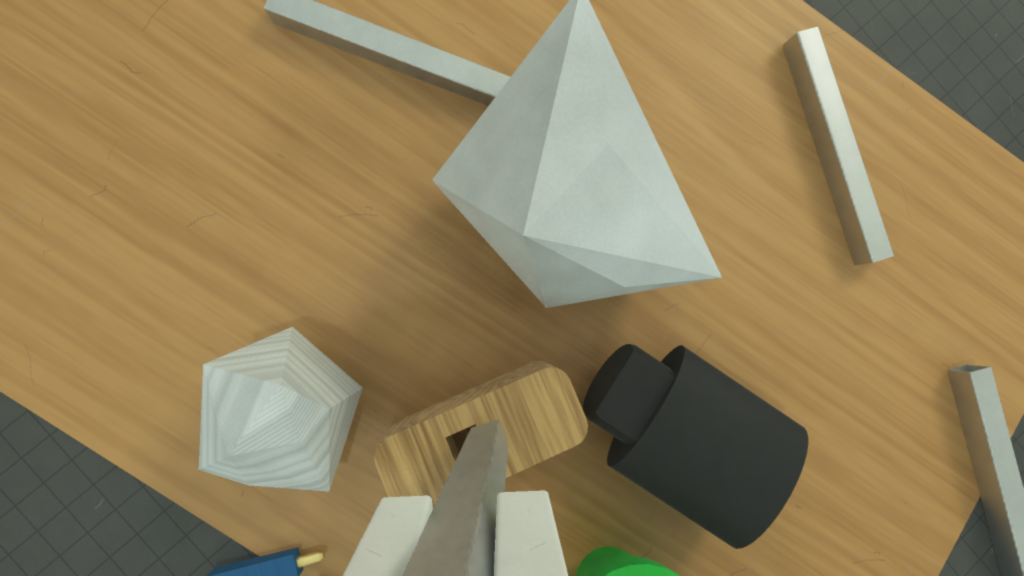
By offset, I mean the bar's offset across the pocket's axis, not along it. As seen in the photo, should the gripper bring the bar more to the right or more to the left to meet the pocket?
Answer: It should bring it more to the left.

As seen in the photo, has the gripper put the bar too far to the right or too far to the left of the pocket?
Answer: It has put it too far to the right.

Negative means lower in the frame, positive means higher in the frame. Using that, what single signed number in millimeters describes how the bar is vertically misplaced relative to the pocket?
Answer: +3 mm

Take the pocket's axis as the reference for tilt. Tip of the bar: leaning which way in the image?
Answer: Right

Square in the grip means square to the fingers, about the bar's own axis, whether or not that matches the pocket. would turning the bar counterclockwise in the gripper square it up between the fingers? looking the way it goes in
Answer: no

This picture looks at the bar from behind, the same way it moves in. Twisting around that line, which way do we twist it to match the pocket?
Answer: Counterclockwise.

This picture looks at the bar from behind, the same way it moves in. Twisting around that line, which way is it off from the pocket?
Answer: Clockwise.

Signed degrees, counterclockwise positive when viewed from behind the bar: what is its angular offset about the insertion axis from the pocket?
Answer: -5
